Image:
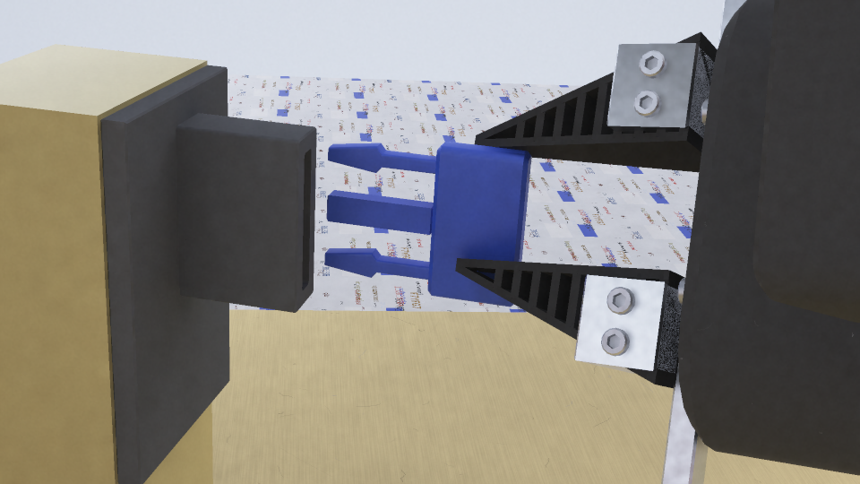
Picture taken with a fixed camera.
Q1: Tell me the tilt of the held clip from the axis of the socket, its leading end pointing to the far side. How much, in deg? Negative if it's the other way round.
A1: 0
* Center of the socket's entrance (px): (306, 220)
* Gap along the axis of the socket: 1.3 mm
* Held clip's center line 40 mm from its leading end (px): (498, 227)
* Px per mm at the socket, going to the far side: 1.3
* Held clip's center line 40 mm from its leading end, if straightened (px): (498, 227)

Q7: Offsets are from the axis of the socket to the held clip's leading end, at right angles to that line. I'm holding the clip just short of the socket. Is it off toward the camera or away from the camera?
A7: It's off away from the camera.

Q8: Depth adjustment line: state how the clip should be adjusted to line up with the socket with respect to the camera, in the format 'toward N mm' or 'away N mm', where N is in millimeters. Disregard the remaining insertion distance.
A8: toward 11.6 mm
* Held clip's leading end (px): (329, 205)
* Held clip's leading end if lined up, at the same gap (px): (312, 221)
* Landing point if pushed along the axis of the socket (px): (323, 204)

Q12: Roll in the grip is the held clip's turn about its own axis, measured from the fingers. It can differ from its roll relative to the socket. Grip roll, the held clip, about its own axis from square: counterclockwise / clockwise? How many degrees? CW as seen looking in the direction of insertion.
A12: Counterclockwise, 27 degrees
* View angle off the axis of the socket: 73 degrees
